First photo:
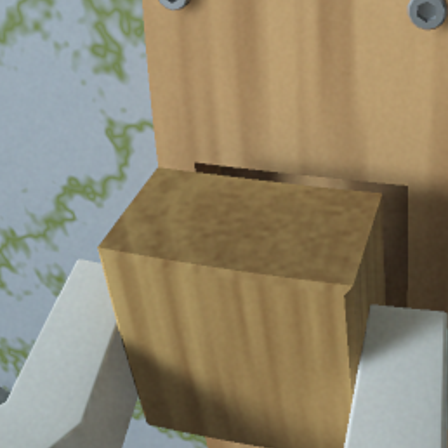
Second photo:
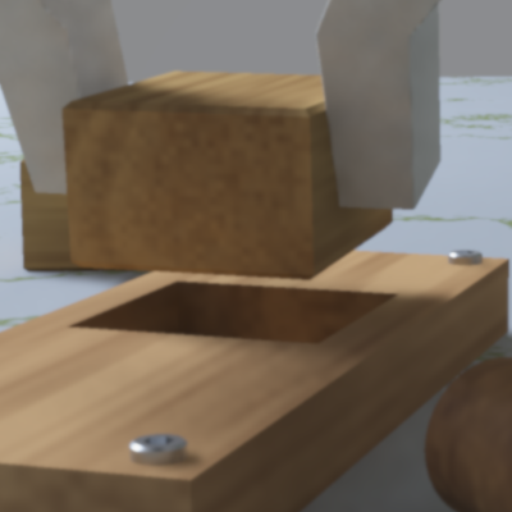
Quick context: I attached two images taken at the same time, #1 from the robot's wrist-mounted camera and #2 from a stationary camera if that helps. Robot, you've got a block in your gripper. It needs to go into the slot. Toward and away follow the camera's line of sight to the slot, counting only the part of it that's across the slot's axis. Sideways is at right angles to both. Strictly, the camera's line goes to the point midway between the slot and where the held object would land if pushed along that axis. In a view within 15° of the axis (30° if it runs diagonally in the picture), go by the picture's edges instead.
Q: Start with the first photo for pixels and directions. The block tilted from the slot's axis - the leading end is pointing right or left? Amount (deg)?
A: 1 deg left
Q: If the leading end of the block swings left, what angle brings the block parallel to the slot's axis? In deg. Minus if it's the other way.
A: -1
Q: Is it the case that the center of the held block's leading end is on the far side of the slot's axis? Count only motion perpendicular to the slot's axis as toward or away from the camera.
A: No
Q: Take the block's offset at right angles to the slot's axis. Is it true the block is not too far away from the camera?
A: Yes
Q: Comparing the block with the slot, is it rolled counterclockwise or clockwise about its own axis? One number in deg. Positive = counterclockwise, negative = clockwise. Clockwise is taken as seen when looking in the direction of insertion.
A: 0
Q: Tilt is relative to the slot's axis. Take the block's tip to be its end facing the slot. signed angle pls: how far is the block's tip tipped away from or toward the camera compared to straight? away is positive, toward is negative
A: -3°
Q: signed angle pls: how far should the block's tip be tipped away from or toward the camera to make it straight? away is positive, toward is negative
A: +3°
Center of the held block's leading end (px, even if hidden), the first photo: [277, 270]
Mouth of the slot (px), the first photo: [303, 266]
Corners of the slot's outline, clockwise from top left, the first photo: [194, 162], [408, 185], [407, 358], [216, 332]
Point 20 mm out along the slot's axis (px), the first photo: [266, 348]
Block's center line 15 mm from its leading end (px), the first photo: [246, 339]
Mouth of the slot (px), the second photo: [241, 309]
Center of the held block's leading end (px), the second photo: [240, 247]
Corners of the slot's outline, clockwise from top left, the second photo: [66, 327], [177, 280], [399, 293], [318, 343]
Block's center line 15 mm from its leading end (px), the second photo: [236, 133]
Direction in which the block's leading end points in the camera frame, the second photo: [0.01, 0.97, 0.22]
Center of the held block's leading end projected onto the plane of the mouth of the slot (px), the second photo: [241, 302]
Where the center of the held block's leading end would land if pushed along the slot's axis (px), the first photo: [290, 242]
